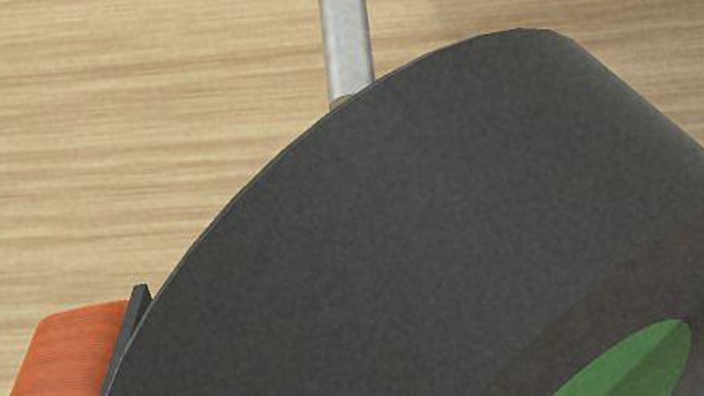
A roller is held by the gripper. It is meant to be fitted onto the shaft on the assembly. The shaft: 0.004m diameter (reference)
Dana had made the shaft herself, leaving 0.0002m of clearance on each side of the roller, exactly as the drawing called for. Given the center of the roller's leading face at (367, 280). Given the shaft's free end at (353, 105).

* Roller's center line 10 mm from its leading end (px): (457, 376)
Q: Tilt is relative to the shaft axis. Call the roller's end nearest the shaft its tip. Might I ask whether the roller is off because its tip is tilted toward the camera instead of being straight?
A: No
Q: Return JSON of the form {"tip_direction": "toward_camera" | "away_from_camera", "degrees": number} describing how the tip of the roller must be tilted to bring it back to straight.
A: {"tip_direction": "toward_camera", "degrees": 9}
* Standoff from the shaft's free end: 15.4 mm
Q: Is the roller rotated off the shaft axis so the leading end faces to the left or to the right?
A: Left
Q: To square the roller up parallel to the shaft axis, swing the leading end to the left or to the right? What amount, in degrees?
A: 34° right
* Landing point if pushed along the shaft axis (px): (347, 94)
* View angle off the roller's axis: 66°
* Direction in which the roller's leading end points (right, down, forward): [-0.66, -0.55, 0.50]
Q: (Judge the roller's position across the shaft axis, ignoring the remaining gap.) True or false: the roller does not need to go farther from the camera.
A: False
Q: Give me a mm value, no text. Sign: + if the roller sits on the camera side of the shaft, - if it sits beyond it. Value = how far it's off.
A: 1.9
